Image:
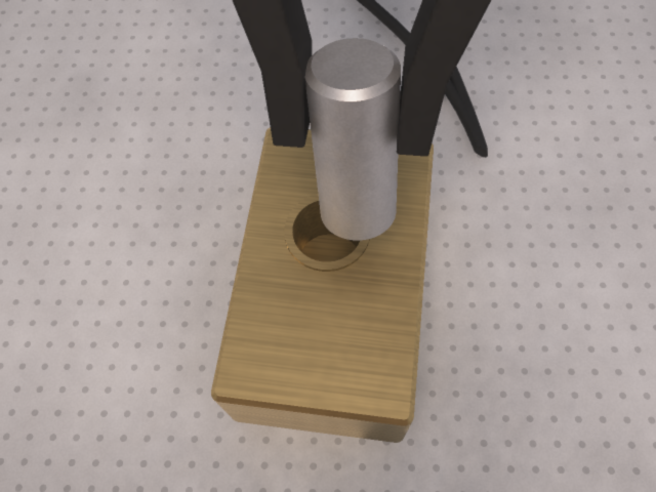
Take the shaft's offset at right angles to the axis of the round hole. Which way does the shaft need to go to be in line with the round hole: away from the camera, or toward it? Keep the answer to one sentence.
It needs to go away from the camera.
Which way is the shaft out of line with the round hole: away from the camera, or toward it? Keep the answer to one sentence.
It is out of line toward the camera.
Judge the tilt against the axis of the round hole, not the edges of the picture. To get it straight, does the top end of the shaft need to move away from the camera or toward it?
Toward
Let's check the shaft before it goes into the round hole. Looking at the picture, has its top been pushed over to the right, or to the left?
Left
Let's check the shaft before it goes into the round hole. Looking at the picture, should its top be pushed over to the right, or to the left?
Right
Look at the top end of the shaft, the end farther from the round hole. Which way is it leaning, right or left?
Left
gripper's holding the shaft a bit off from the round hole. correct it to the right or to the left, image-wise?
to the left
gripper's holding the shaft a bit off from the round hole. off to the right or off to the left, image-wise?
to the right
